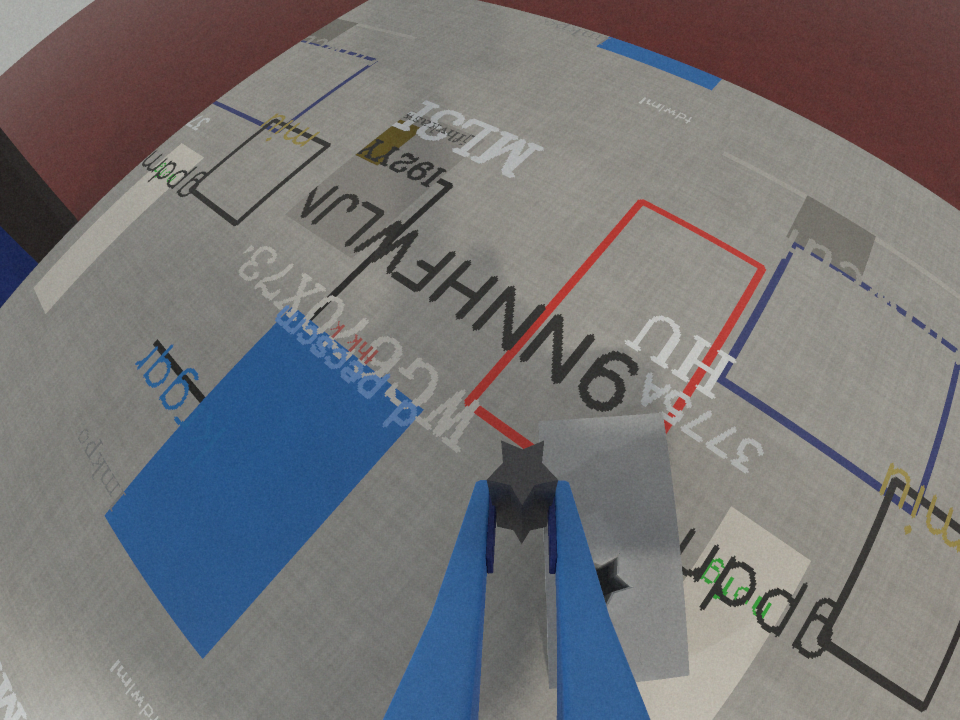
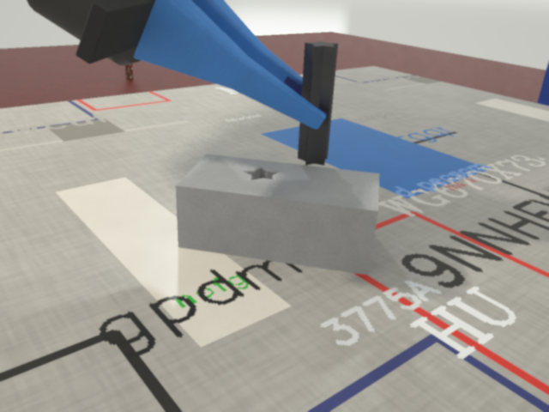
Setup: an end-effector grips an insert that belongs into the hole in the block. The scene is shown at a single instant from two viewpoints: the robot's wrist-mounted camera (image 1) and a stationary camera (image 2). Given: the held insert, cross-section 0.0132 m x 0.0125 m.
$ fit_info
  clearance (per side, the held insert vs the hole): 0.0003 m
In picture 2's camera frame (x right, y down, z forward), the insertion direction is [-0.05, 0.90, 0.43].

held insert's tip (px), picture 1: (521, 519)
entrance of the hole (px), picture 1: (602, 580)
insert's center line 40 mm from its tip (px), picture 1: (522, 480)
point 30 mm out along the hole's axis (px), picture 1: (617, 568)
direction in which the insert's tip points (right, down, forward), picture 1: [0.07, 0.47, 0.88]
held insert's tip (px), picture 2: (313, 160)
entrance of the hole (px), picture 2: (262, 173)
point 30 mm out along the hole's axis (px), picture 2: (265, 99)
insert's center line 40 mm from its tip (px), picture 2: (320, 66)
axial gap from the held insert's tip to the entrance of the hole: 0.0004 m
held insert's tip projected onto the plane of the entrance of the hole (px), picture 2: (313, 161)
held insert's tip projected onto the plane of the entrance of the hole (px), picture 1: (522, 519)

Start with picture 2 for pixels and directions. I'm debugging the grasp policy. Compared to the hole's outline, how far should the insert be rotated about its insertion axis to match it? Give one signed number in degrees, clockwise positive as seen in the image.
-3°

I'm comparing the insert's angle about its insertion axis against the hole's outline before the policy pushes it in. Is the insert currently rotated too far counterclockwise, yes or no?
No.

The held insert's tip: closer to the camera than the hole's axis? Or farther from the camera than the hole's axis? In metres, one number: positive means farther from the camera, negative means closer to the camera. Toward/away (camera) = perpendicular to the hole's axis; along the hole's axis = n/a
0.0177

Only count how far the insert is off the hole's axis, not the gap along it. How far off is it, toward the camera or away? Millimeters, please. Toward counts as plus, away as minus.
-17.7 mm

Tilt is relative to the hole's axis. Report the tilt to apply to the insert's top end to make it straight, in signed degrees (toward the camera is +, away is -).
-2°

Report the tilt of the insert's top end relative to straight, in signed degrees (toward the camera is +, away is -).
+2°

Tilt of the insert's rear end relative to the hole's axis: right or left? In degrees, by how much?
0°

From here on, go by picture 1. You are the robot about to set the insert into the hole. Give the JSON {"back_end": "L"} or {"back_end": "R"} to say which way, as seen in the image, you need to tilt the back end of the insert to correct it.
{"back_end": "L"}

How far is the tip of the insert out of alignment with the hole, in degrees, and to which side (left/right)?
2 degrees, left
